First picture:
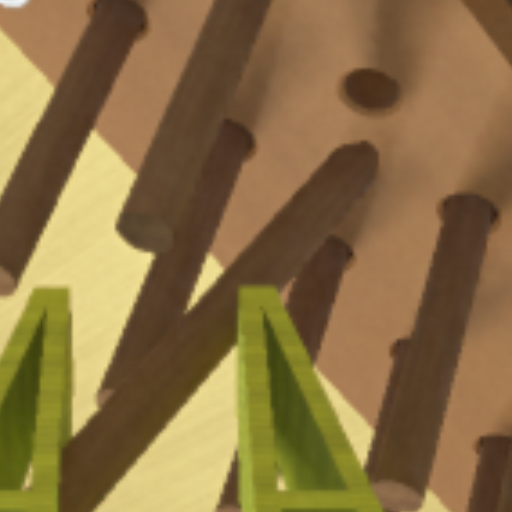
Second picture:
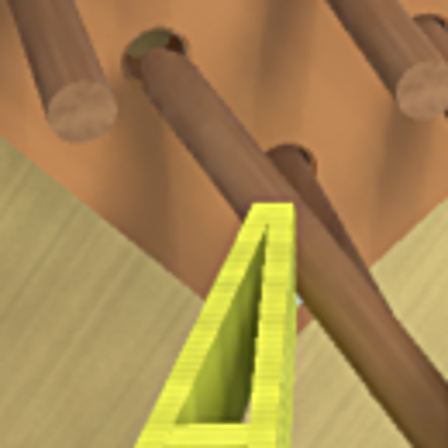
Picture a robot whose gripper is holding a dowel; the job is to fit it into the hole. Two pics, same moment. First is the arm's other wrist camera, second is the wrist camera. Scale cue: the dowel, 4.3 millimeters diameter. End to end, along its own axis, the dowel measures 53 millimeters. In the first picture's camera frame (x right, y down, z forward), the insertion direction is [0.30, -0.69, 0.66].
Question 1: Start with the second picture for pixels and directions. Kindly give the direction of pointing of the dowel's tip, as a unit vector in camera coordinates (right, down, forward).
[-0.52, -0.54, 0.66]
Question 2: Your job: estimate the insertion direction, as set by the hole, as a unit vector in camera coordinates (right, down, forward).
[-0.32, -0.40, 0.86]
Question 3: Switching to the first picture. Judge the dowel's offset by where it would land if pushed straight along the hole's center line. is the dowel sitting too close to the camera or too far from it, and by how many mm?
too far from the camera, 2.2 mm
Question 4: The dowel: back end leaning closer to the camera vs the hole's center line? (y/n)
Yes
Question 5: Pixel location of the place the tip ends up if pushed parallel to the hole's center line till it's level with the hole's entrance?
(378, 115)
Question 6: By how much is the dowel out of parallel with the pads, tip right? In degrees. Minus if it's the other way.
31
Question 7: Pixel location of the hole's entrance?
(369, 93)
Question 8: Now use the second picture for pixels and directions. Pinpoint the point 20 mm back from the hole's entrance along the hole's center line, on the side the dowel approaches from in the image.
(214, 180)
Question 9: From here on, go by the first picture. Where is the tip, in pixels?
(367, 152)
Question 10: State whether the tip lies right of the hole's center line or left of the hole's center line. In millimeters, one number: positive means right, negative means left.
1.3
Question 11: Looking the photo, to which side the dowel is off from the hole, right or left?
Right
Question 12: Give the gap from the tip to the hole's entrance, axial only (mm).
4.5 mm
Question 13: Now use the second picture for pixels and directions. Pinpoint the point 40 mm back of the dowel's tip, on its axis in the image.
(426, 410)
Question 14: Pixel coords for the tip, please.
(154, 58)
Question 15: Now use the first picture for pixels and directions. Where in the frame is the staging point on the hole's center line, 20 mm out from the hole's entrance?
(311, 269)
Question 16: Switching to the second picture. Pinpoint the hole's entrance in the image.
(156, 59)
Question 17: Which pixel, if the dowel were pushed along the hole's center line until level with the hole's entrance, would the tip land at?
(142, 34)
